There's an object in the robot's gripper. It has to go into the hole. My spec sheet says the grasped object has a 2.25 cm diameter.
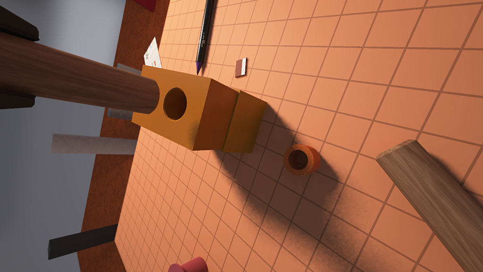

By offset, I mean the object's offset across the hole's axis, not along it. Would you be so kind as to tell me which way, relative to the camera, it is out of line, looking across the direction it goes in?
Toward the camera
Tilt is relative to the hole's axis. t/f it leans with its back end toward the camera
false
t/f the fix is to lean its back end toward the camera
true
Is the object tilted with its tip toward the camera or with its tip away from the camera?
It's tilted 10.6° with its tip toward the camera.
